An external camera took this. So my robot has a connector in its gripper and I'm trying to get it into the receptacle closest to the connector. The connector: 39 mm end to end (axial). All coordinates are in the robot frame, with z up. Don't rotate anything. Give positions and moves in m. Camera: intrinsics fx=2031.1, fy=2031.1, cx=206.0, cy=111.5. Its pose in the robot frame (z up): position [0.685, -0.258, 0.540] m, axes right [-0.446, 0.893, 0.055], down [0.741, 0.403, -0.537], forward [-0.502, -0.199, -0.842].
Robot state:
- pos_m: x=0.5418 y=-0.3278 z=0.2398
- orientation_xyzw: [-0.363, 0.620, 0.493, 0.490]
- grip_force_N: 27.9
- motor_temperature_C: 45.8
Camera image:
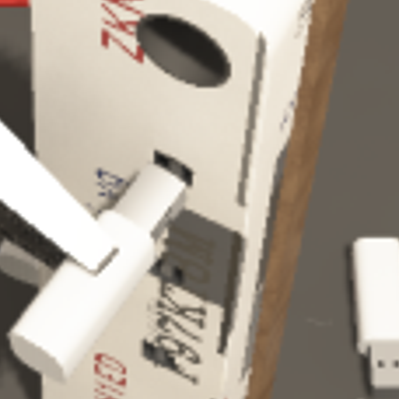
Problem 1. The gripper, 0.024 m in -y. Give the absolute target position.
x=0.5418 y=-0.3518 z=0.2398
